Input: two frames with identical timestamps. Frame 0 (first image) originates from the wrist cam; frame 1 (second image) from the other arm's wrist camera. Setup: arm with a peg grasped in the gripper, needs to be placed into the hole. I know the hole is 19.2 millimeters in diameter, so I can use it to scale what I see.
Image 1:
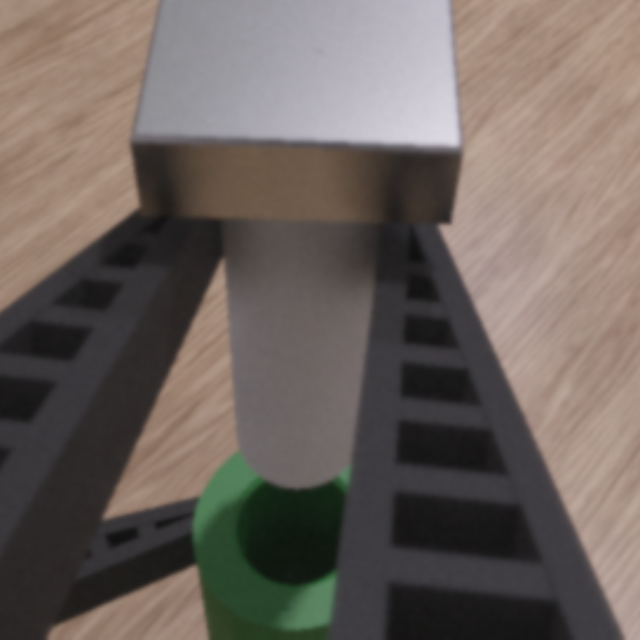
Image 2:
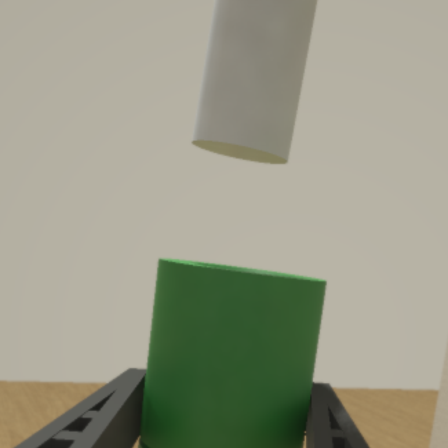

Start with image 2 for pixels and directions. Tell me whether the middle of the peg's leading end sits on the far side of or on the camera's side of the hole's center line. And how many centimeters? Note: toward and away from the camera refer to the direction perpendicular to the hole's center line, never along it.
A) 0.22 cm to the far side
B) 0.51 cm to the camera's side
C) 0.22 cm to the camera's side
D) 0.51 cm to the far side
A

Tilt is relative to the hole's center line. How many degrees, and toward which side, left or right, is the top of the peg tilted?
3 degrees, right

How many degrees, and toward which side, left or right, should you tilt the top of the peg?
3 degrees, left
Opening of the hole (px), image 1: (296, 523)
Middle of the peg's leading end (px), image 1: (299, 427)
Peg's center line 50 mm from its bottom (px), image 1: (302, 221)
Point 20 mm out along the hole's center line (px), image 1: (295, 460)
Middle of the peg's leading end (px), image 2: (240, 152)
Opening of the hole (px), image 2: (243, 269)
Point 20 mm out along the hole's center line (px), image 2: (256, 165)
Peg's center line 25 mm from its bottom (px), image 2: (263, 19)
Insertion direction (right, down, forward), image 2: [-0.13, 0.98, 0.12]
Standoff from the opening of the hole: 2.23 cm
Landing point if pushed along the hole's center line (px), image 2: (226, 266)
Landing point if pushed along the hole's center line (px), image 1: (300, 499)
